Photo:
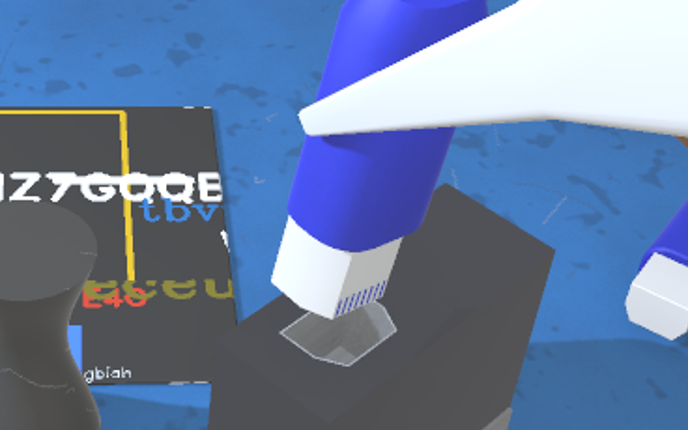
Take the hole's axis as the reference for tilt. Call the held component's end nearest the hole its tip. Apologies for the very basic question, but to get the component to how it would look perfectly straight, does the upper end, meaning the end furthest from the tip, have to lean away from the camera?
No
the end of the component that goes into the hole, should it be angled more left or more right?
right
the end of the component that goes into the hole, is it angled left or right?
left
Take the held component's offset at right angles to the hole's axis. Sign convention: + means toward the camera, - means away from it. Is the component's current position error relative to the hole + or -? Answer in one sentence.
The error is +.
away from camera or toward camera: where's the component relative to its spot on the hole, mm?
toward camera, 4 mm
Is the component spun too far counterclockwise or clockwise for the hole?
Clockwise
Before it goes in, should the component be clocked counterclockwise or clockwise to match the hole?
counterclockwise
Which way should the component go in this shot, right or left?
It should go right.
